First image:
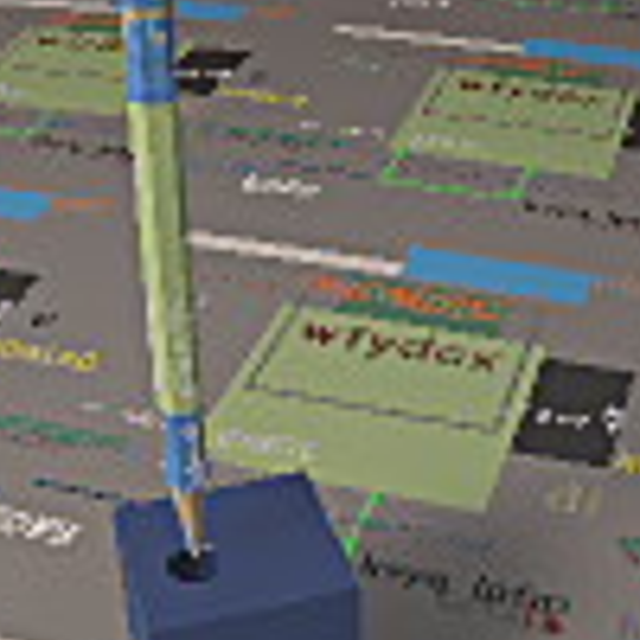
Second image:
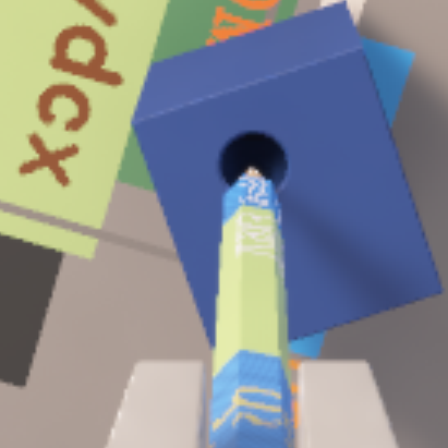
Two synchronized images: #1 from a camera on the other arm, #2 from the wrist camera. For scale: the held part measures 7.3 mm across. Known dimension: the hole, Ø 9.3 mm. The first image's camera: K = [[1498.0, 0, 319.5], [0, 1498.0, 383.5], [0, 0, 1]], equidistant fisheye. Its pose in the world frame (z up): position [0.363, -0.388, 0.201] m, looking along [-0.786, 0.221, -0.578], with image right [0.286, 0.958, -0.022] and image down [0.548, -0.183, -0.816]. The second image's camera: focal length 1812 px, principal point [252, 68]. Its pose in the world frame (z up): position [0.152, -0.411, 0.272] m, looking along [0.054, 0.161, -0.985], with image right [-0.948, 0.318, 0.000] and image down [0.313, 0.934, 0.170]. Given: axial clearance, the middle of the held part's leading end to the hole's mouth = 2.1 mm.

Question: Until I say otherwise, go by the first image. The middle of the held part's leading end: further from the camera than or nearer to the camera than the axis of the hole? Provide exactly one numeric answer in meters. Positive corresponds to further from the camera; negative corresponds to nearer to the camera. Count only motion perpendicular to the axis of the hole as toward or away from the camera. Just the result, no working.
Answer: 0.000

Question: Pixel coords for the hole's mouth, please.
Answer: [195, 563]

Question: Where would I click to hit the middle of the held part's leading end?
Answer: [195, 555]

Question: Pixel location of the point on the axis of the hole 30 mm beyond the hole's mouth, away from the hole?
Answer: [181, 427]

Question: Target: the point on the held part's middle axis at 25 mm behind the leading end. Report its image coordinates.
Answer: [184, 442]

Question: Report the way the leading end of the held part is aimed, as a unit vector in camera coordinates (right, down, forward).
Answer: [0.02, 0.82, 0.58]

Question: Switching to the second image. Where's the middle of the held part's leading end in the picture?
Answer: [252, 171]

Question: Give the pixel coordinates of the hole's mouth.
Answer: [254, 166]

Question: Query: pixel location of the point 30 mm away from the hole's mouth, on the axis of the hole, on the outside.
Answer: [254, 220]

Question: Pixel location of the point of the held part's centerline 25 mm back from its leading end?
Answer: [252, 216]

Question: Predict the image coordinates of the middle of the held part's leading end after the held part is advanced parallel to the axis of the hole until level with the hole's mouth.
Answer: [252, 167]

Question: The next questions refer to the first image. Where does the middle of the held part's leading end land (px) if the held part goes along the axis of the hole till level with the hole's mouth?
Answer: [196, 564]
